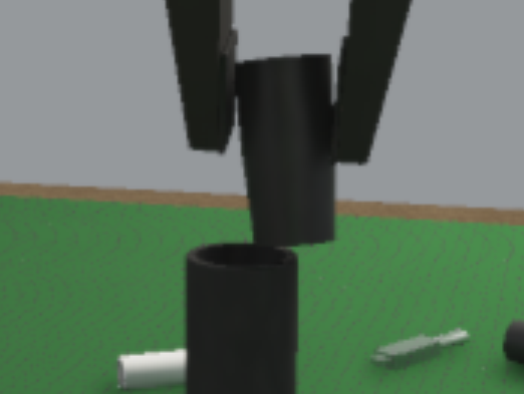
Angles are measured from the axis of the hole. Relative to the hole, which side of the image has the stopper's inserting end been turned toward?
Right
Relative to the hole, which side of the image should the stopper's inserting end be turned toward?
Left
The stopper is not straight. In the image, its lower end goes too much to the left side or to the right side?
right
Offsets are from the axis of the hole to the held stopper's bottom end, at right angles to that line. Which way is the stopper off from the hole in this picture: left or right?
right
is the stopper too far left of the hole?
no
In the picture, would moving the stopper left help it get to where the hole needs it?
Yes
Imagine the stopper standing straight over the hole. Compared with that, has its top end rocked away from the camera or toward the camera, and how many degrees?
Away from the camera, 8 degrees.
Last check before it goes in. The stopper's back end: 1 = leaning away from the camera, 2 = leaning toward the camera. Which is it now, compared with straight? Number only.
1
